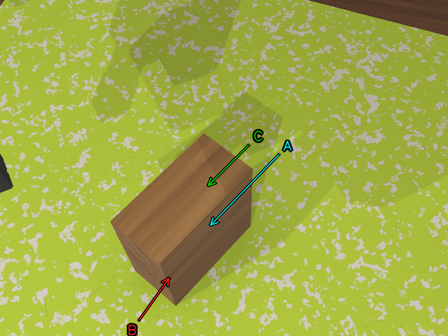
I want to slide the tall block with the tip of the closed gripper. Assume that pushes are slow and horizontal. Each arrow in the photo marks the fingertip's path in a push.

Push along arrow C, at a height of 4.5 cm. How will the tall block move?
It slides along with almost no turn.
